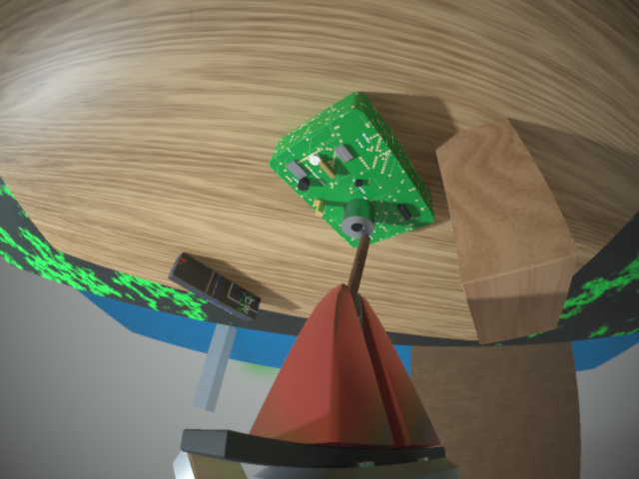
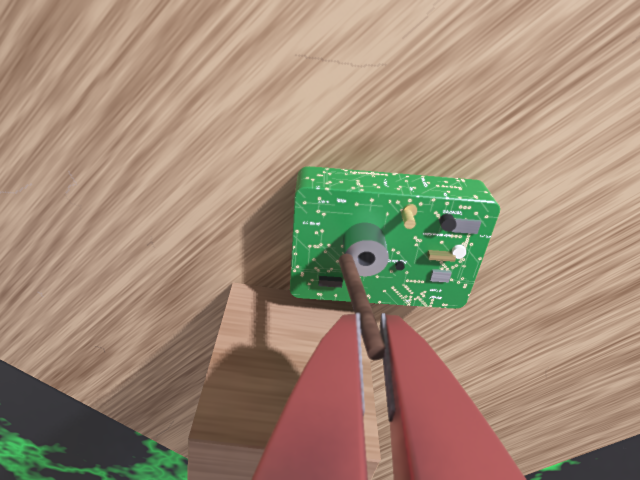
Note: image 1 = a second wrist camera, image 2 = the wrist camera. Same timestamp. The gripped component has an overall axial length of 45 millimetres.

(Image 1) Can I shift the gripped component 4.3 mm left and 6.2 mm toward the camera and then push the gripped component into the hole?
No. Swing the gripped component's rear end 7° right and 5° away from the camera, pivoting on its tip. Then make that move, and push it straight in.
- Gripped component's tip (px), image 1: (365, 239)
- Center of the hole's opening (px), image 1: (357, 227)
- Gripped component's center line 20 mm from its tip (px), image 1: (357, 269)
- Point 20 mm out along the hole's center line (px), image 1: (354, 261)
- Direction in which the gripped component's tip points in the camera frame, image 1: [0.29, -0.70, 0.65]
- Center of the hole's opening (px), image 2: (366, 258)
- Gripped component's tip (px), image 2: (345, 259)
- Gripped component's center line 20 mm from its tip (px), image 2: (357, 294)
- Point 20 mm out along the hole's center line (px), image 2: (371, 295)
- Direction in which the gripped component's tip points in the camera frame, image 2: [-0.13, -0.51, 0.85]
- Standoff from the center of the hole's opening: 1.7 mm
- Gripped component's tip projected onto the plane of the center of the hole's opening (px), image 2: (345, 257)
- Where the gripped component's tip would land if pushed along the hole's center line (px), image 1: (365, 236)
